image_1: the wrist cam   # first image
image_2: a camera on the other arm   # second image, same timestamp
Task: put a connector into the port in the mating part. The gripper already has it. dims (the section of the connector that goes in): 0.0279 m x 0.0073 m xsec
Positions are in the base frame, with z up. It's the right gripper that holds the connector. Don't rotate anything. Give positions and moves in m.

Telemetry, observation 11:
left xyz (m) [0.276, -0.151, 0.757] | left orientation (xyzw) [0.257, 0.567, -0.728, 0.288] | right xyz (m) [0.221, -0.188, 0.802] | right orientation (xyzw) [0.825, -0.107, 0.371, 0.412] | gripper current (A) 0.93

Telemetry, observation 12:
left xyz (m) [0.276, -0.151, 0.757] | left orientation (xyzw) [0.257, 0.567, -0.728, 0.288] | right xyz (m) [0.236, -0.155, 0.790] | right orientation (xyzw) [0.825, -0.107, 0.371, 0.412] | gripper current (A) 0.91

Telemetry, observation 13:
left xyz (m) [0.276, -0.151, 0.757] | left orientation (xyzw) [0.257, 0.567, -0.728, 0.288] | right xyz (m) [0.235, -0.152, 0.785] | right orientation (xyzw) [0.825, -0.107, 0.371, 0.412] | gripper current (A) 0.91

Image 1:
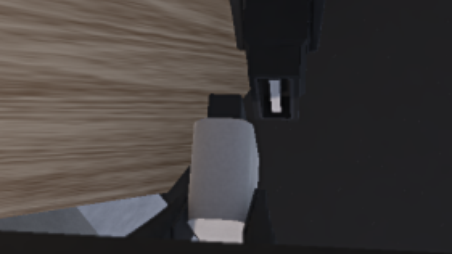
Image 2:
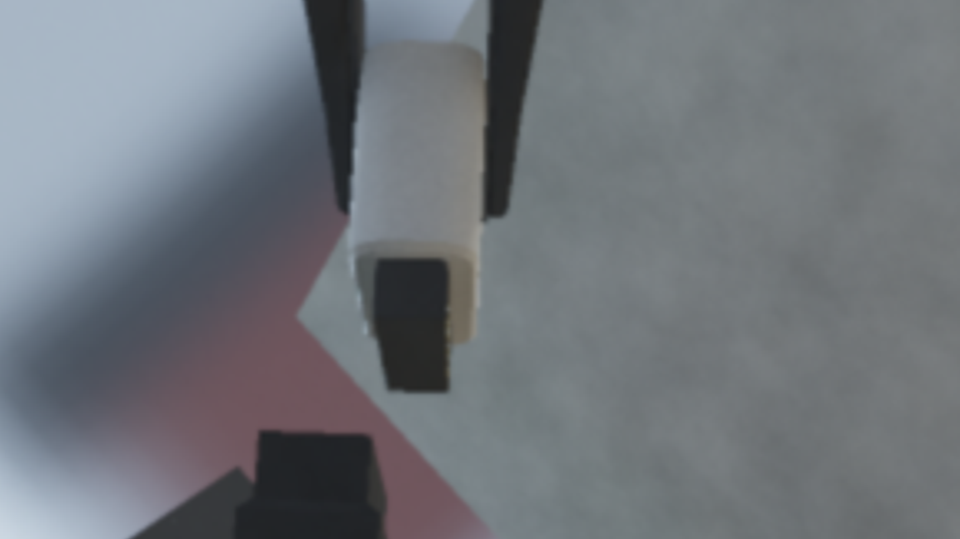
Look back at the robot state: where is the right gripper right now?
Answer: [0.235, -0.152, 0.785]
